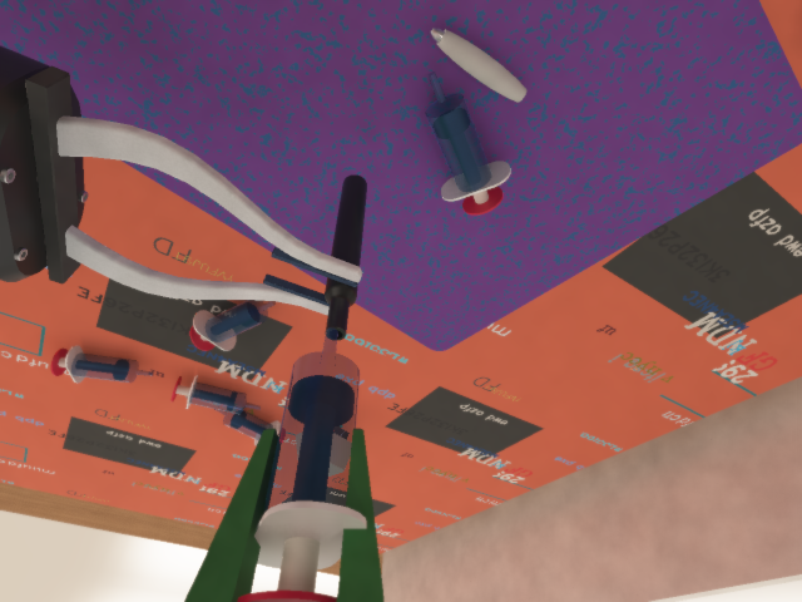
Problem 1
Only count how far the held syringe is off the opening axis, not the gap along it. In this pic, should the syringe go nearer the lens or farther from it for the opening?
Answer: Farther

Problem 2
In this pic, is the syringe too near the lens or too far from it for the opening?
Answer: Too near

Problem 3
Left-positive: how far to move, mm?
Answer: -1.4 mm
